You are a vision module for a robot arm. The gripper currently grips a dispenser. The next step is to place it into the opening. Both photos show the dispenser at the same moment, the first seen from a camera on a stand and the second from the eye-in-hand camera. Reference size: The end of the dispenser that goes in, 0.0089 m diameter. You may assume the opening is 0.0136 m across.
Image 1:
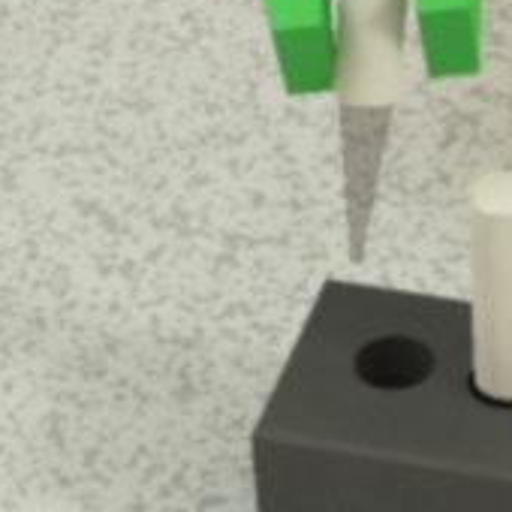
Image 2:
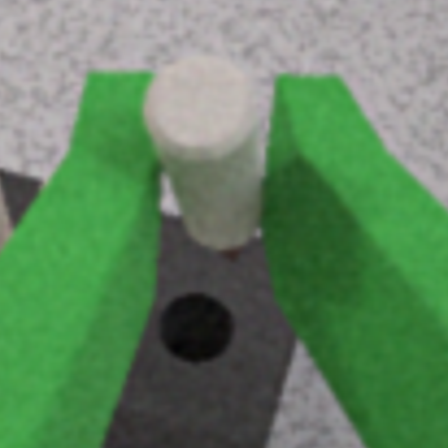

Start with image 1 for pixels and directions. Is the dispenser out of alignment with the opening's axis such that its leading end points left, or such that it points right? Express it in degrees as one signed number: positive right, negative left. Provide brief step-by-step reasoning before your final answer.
Leading end at [355, 261]
30 mm back along its center line: [366, 92]
If it were straight, that would be at [345, 114]
The difference has a component of 22.5 px right
At about 6.36 px/mm, that's 22.5 / 6.36 = 3.5 mm
Its top leans asin(3.5 / 30) = 7° that way, so its leading end points left
Answer: -7
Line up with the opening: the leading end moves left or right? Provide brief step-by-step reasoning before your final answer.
Leading end at [355, 261], opening at [394, 362]
Gap along the axis ≈ 24.3 mm
Pushed straight in, it lands at [363, 374]
Its miss has a component of 31.9 px left
Scale that way ≈ 6.05 px/mm
Offset = 31.9 / 6.05 = 5.3 mm
Answer: Right
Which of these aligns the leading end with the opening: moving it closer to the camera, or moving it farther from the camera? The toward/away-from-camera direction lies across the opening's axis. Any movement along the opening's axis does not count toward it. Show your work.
Image 1: leading end at [355, 261], opening at [394, 362]
Image 2: leading end at [233, 256], opening at [196, 327]
Let g be the gap along the axis, d the offset away from image 1's camera, and s the offset to the right in image 1
s ≈ -5.3 mm
In image 1 it looks 16.6 mm out along the axis: 0.75 g + 0.66 d = 16.6
In image 2 it looks 11.8 mm out along the axis: 0.37 g - 0.92 d - 0.12 s = 11.8
Solving: g = 24.2 mm, d = -2.4 mm
Answer: Farther
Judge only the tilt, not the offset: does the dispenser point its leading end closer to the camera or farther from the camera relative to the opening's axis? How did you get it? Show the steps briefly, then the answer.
If it were straight, the dispenser would be seen about 50° from end-on
It's seen about 63° from end-on
Its top leans 63 - 50 = 13° farther from the camera, so its leading end points closer to the camera
Answer: Closer
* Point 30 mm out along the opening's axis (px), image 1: [385, 222]
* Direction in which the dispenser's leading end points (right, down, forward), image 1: [-0.06, 0.91, 0.41]
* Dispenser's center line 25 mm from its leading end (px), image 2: [225, 218]
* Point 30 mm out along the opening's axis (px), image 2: [202, 256]
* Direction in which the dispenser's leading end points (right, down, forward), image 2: [0.22, 0.34, 0.92]
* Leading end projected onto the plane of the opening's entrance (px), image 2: [224, 313]
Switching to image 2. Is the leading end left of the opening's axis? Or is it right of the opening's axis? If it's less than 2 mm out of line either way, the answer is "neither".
Right
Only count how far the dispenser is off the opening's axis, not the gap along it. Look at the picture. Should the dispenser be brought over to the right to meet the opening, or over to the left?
left
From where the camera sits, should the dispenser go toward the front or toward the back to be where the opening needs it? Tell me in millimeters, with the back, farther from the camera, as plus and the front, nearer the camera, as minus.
-3.3 mm
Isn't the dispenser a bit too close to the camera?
No
